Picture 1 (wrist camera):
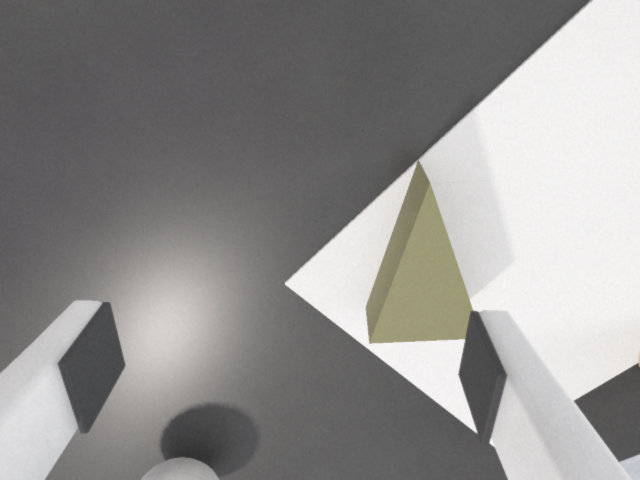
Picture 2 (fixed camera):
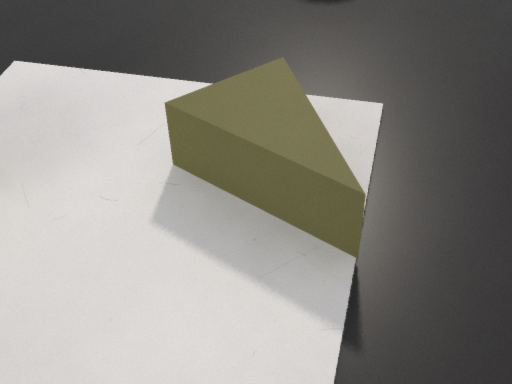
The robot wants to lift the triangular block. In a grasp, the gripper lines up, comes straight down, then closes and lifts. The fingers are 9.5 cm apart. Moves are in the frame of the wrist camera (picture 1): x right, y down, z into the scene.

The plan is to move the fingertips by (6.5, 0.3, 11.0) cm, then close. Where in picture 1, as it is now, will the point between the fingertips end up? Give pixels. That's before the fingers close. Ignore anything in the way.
(431, 299)

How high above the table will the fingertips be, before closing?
3.7 cm

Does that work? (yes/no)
no
